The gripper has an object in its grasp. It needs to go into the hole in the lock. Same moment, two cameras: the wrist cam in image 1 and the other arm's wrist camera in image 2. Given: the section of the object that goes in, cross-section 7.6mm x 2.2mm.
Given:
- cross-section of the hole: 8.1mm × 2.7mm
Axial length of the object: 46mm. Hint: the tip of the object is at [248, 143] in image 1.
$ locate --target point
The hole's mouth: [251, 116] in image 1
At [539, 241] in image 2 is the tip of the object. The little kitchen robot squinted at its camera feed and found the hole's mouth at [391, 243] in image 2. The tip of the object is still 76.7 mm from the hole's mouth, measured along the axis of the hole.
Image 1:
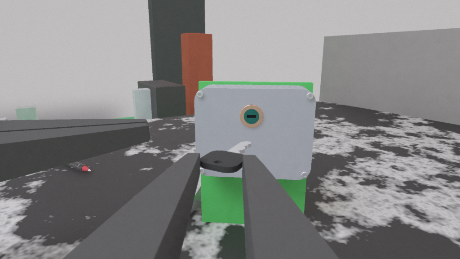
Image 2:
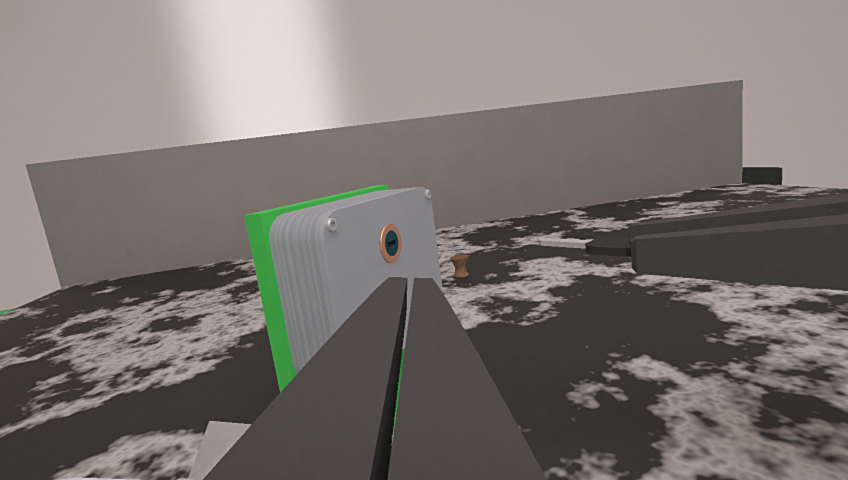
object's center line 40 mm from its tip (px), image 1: [219, 164]
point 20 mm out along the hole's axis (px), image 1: [250, 121]
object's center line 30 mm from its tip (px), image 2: [605, 244]
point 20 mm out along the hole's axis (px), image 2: [425, 242]
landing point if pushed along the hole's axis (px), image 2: [392, 244]
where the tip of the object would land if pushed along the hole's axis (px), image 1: [251, 117]
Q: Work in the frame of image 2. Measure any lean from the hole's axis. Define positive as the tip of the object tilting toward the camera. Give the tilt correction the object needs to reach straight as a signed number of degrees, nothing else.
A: 19.3
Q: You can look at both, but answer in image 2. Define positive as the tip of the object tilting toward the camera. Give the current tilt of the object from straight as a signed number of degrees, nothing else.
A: -19.3
